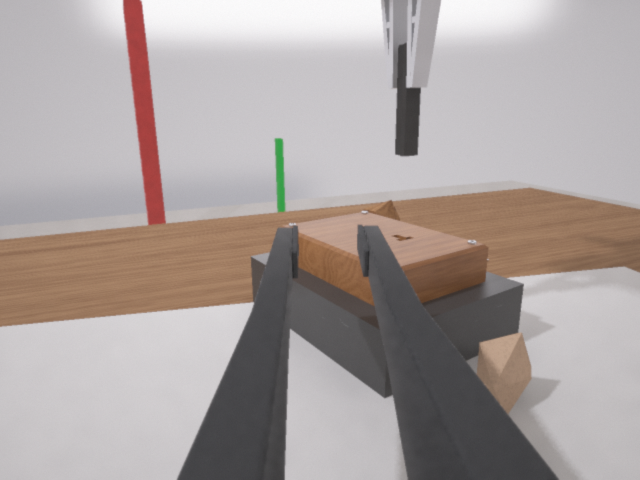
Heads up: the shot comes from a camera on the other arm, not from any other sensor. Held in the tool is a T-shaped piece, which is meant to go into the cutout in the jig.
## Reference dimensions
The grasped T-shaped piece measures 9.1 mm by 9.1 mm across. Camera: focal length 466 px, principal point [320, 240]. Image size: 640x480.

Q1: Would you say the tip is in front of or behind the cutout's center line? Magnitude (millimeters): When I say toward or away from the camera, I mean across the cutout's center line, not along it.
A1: 0.2 mm behind
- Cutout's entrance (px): [400, 237]
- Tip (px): [404, 155]
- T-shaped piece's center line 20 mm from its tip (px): [405, 112]
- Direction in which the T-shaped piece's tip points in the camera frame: [0.01, 0.96, 0.28]
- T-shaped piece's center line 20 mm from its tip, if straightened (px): [405, 112]
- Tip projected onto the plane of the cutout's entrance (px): [401, 237]
